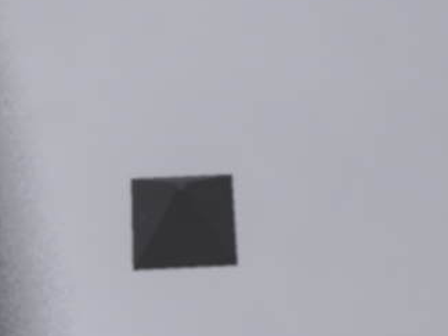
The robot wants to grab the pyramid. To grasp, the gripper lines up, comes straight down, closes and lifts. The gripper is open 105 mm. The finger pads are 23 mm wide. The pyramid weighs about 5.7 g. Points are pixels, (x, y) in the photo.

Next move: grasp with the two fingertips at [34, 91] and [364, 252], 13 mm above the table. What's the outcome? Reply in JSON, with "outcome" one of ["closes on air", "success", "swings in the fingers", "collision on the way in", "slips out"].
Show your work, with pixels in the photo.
Way in: clear.
The fingers overlap it by 8 mm from their tips.
They meet a corner or a slope.
That's too steep for friction to hold.
Answer: {"outcome": "slips out"}
